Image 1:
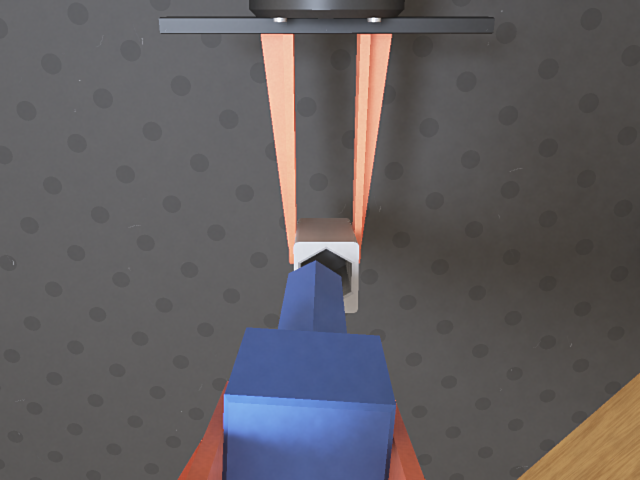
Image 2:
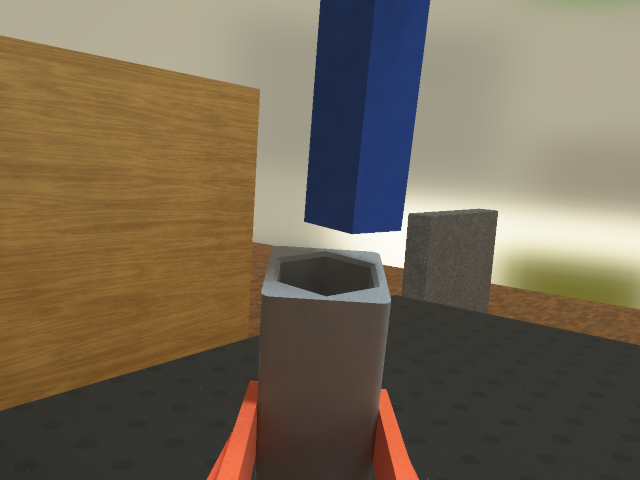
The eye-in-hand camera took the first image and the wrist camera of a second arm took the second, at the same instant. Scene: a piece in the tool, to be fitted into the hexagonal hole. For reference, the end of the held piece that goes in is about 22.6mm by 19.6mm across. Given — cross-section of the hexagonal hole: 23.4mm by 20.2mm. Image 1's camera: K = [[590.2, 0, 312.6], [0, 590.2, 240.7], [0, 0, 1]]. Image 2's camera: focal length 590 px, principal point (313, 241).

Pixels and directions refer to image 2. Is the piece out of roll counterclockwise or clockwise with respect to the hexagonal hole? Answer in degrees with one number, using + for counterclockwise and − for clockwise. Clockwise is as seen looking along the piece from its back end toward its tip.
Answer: -3

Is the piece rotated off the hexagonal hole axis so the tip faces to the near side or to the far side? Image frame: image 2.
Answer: Near side

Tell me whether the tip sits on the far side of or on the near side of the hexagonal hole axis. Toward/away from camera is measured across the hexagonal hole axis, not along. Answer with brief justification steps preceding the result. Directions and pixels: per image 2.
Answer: Image 2: tip at (352, 219), hexagonal hole at (326, 271)
Image 1: tip at (314, 289), hexagonal hole at (326, 278)
Let g be the gap along the axis, d the offset away from image 2's camera, and s the offset to the right in image 2
s ≈ 4.7 mm
In image 2 it looks 11.4 mm out along the axis: 0.93 g + 0.38 d - 0.01 s = 11.4
In image 1 it looks 3.9 mm out along the axis: 0.27 g + 0.96 d - 0.12 s = 3.9
Solving: g = 11.8 mm, d = 1.3 mm
=> Far side

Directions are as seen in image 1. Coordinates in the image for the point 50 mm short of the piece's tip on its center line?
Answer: (311, 343)

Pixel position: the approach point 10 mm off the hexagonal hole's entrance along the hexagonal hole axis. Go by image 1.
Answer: (326, 285)

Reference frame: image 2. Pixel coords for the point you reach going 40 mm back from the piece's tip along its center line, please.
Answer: (372, 16)

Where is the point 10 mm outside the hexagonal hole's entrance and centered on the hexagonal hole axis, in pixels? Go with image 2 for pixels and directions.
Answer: (329, 227)

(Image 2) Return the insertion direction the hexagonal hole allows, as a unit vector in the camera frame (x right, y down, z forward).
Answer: [-0.06, 0.94, 0.33]

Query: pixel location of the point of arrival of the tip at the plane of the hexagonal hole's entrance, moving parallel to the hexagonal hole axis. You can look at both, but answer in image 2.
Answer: (348, 271)

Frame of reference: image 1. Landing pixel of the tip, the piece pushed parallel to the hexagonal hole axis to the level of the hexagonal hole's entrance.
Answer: (314, 280)
